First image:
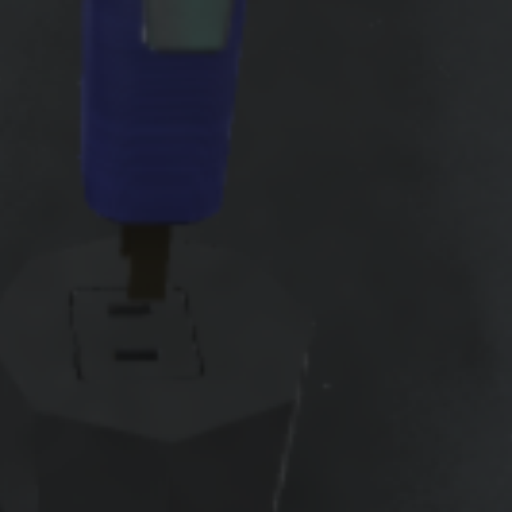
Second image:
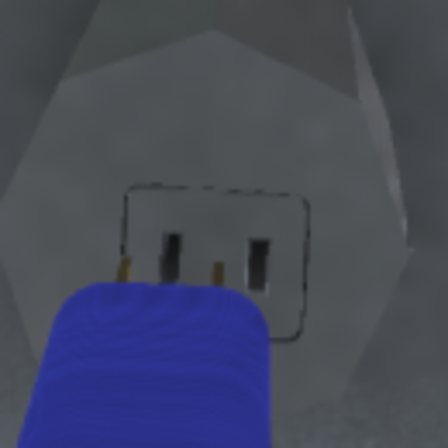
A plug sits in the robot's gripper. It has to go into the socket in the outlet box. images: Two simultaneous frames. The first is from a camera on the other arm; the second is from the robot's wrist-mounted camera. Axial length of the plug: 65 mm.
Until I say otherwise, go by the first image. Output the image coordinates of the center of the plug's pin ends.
(141, 276)

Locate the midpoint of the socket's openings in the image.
(133, 331)

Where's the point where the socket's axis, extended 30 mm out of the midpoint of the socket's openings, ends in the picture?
(140, 183)

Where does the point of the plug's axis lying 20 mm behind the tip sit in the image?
(148, 179)

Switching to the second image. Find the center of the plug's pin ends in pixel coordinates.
(171, 280)

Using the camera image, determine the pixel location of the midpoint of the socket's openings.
(213, 263)

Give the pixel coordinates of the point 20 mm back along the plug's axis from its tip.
(159, 372)

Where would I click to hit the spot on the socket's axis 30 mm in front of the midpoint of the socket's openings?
(195, 403)

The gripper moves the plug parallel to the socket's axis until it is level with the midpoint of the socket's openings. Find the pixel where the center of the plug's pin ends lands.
(177, 249)

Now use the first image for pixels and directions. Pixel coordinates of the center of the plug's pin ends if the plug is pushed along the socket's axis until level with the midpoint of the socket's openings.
(140, 312)

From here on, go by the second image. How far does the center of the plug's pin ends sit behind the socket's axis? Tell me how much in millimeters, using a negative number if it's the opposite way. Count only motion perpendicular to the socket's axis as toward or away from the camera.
-1

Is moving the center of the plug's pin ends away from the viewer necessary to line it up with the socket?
yes

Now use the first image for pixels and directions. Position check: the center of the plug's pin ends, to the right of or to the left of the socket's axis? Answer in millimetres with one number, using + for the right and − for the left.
1

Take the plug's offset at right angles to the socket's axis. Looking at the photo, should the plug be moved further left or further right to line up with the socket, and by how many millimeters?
Further left, 1 mm
